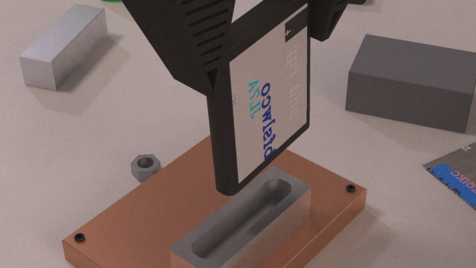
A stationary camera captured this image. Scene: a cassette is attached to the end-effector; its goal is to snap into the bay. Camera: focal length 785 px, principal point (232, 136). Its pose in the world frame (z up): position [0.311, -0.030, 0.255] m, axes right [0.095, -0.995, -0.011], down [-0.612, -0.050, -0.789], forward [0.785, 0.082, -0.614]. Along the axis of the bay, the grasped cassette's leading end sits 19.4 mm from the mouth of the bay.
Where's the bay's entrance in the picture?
(243, 216)
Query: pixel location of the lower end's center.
(264, 155)
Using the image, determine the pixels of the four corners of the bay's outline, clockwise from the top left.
(185, 248), (274, 175), (296, 187), (209, 263)
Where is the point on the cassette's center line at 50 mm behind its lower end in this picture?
(260, 57)
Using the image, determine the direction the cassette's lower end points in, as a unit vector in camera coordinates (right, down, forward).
[0.06, 0.74, 0.67]
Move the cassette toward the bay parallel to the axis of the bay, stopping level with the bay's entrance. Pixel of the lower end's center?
(263, 190)
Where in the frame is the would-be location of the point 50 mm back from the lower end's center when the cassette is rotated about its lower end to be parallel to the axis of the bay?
(266, 51)
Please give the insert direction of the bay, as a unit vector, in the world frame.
[0.00, 0.00, -1.00]
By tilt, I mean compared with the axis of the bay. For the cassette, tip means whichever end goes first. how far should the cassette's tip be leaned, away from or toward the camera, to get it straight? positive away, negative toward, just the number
-5°
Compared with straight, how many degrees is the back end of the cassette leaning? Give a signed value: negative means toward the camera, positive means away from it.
-5°
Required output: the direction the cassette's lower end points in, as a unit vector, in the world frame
[0.08, -0.04, -1.00]
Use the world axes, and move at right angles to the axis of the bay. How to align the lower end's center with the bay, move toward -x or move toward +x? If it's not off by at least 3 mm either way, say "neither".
-x
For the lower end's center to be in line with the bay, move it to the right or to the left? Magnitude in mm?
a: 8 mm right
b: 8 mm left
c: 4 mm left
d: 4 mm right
b
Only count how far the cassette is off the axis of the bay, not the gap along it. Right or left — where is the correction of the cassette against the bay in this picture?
Left
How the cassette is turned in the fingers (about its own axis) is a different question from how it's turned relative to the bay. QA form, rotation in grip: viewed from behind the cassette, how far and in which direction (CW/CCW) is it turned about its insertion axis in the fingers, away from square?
4° CCW
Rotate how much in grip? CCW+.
-4°
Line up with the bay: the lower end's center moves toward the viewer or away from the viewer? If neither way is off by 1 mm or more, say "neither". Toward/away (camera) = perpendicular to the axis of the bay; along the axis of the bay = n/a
toward
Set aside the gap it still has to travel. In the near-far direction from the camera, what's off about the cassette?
It's too far from the camera.
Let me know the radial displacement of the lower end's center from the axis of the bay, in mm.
18 mm
